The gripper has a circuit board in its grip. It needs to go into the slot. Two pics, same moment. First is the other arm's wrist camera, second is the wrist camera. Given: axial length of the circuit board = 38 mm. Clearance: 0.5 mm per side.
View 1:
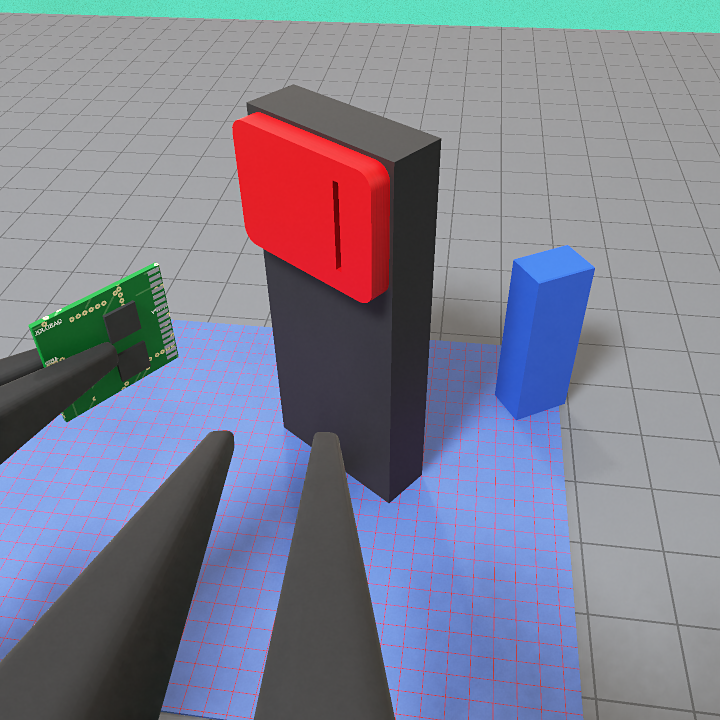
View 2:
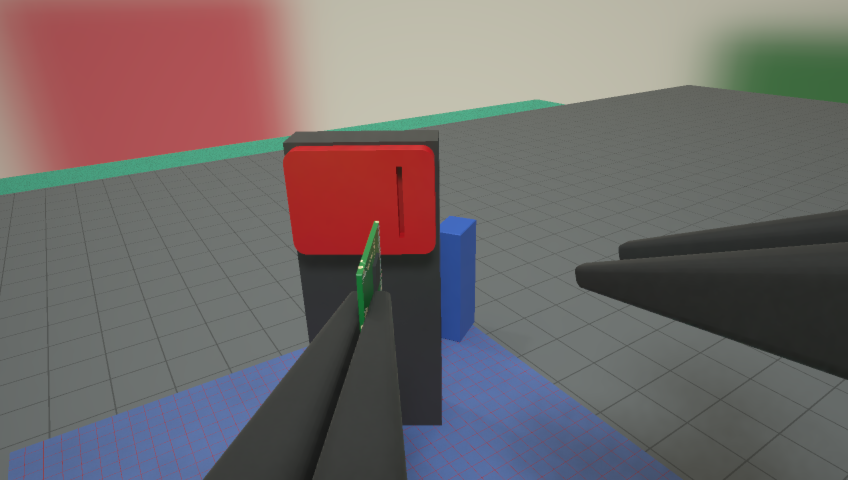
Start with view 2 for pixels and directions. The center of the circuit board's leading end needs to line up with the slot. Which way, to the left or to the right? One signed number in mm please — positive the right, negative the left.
2

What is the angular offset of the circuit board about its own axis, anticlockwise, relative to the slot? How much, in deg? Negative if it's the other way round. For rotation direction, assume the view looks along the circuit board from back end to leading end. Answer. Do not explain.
-1

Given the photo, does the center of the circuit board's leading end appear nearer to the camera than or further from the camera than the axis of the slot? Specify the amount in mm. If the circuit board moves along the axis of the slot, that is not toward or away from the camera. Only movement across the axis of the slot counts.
1 mm nearer

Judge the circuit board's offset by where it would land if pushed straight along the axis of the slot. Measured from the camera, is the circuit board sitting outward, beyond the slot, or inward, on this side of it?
Inward
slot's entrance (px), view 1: (337, 228)
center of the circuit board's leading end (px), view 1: (168, 311)
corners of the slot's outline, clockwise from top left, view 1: (332, 180), (338, 182), (341, 272), (336, 269)
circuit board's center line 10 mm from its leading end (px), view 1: (138, 327)
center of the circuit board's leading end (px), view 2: (378, 266)
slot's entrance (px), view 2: (400, 203)
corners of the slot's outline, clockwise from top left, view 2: (395, 166), (401, 166), (404, 237), (399, 237)
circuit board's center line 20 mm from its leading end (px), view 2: (370, 296)
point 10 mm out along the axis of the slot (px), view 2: (398, 211)
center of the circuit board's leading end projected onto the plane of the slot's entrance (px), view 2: (396, 199)
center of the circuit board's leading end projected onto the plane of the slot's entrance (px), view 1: (333, 222)
